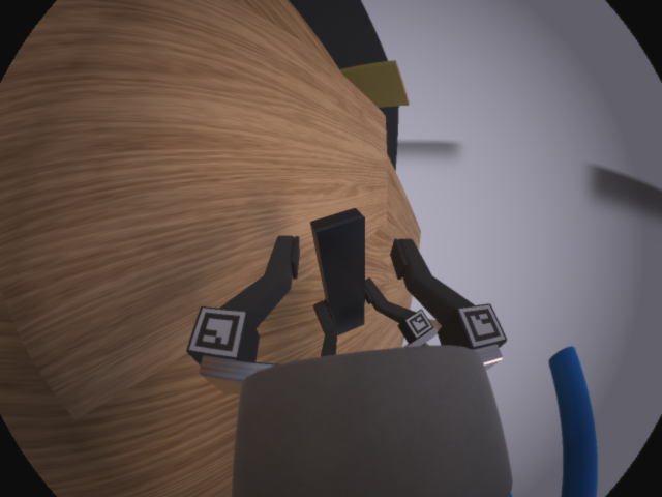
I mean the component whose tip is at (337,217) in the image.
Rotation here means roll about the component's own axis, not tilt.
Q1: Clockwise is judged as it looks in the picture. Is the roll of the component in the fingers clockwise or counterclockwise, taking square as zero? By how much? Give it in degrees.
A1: 5° clockwise

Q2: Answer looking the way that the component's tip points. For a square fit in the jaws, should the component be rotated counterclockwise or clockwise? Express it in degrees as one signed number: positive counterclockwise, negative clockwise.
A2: -5
